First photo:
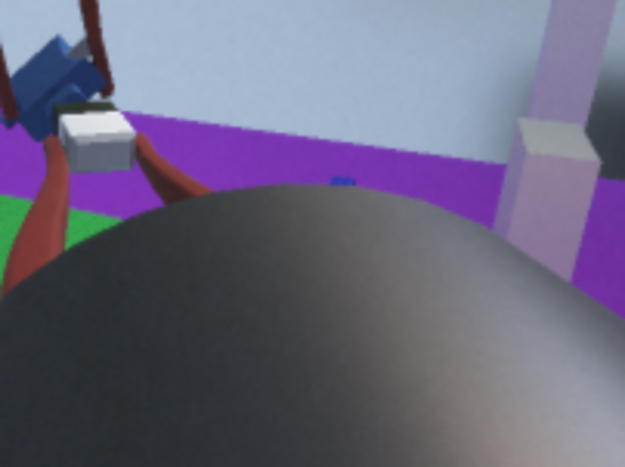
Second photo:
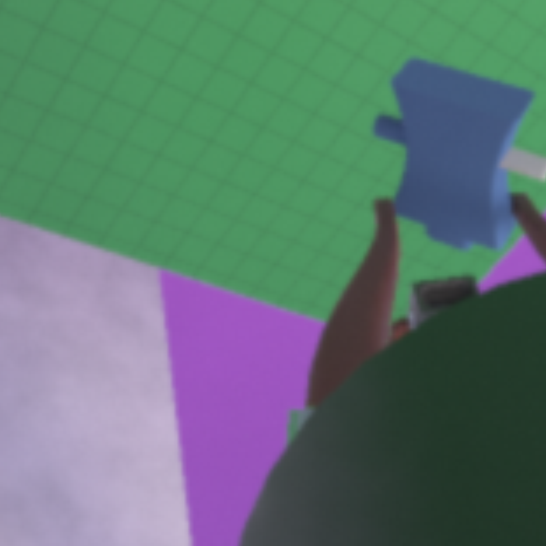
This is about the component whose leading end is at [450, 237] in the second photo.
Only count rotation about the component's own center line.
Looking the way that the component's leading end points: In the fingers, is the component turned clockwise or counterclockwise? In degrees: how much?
31 deg clockwise

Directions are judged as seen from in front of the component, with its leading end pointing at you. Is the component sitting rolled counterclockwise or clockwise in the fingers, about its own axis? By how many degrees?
31 deg counterclockwise

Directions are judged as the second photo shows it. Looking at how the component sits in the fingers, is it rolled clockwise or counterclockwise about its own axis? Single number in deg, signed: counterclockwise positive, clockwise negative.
-31

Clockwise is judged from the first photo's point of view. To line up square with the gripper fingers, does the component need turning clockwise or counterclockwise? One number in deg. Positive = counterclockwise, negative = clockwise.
-31
